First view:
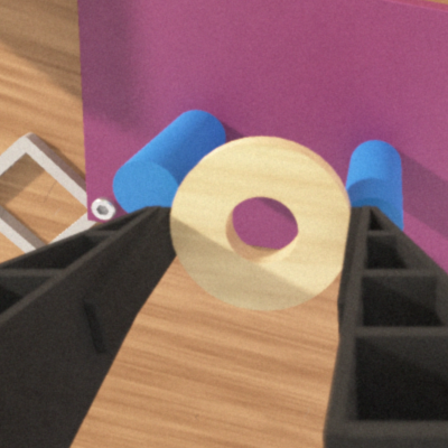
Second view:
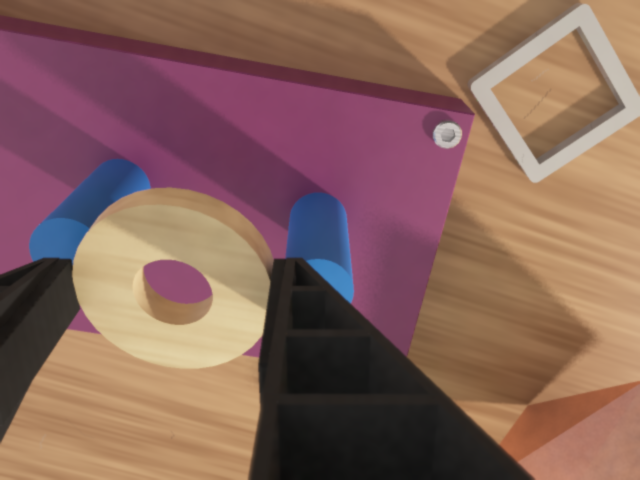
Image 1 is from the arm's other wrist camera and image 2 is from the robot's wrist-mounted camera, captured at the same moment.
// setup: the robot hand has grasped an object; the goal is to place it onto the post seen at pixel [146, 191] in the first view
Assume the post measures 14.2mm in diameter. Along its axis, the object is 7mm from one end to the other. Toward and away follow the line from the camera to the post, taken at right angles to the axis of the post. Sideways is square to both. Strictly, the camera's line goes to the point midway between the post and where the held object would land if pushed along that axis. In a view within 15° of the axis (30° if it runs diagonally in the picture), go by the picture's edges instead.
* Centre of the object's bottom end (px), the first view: (266,219)
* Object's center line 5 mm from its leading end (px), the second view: (174,288)
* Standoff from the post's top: 3 mm
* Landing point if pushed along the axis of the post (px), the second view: (184,266)
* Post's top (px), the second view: (317,291)
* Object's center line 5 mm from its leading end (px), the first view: (263,228)
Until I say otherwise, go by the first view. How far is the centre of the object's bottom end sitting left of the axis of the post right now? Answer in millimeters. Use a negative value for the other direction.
-24
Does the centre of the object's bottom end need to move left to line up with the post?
Yes
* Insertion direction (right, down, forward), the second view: [0.00, -0.41, 0.91]
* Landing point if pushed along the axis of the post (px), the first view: (269,214)
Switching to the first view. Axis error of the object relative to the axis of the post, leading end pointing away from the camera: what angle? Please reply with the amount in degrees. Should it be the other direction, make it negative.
8
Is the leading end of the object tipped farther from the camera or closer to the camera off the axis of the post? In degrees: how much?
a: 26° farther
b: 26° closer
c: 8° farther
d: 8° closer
c
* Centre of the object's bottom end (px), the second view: (181,272)
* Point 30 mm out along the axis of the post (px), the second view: (317,385)
